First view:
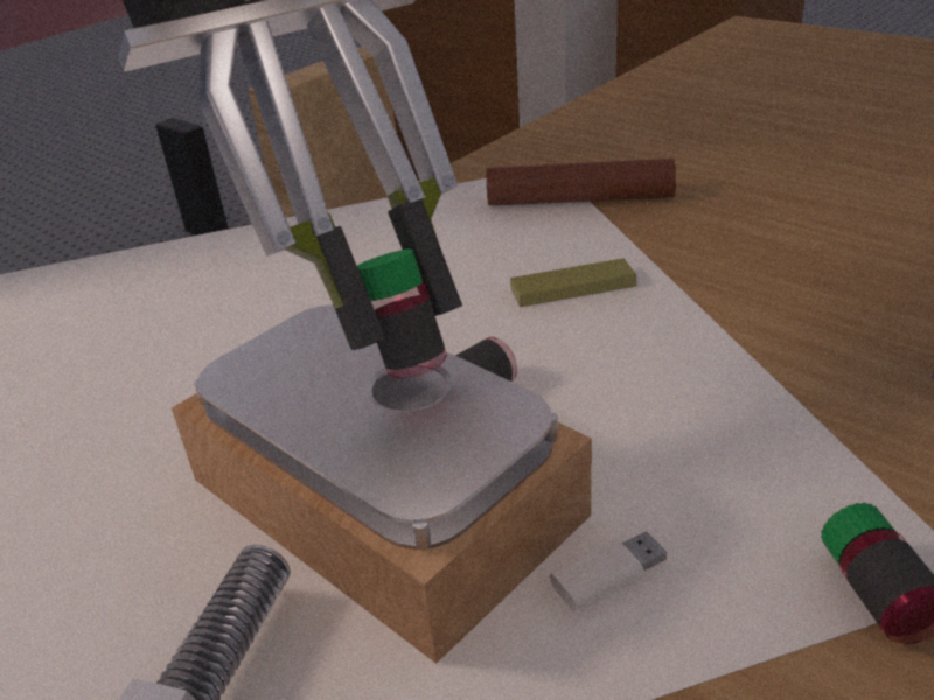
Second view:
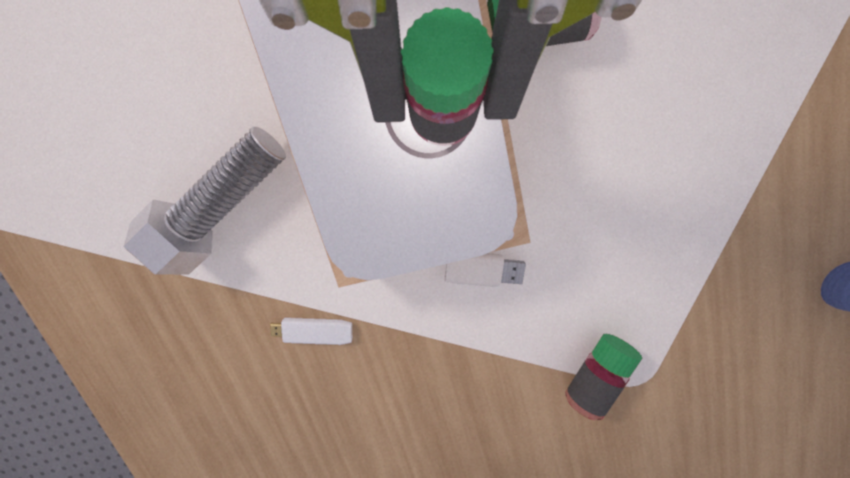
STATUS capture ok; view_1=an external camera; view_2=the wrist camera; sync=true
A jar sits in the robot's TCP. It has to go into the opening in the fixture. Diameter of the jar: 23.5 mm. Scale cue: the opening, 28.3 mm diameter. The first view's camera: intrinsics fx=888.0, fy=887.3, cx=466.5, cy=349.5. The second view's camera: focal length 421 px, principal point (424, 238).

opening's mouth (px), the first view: (409, 384)
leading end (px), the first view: (418, 368)
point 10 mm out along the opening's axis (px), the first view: (406, 363)
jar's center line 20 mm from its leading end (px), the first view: (402, 318)
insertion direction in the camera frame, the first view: [0.07, 0.82, 0.57]
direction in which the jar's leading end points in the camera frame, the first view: [0.29, 0.92, 0.27]
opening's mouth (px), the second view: (428, 113)
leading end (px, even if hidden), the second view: (443, 114)
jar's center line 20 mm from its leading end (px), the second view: (444, 90)
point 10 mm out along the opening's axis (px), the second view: (429, 114)
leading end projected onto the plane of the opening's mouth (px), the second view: (442, 113)
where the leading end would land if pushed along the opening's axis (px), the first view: (420, 380)
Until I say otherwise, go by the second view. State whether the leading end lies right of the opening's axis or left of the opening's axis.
right
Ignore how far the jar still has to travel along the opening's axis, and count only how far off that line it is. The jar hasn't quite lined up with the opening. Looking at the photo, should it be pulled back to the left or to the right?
It should be pulled back to the left.
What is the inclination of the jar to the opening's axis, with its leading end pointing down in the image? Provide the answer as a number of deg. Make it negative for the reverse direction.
+21.7
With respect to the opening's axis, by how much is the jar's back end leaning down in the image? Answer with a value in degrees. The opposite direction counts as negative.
-21.7
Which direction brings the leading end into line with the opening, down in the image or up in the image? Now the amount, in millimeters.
0.1 mm up
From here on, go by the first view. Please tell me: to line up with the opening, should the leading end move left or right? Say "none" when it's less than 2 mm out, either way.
left
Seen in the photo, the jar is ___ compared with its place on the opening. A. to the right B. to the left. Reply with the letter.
A
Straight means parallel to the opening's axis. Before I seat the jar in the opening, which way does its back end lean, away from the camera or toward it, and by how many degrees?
Away from the camera, by 19.3 degrees.
